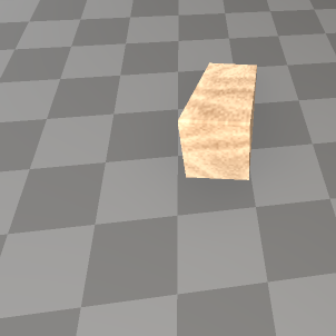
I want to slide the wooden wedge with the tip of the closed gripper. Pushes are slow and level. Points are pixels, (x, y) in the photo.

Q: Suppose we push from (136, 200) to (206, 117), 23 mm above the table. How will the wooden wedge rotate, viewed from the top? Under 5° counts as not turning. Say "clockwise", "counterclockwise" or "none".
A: none
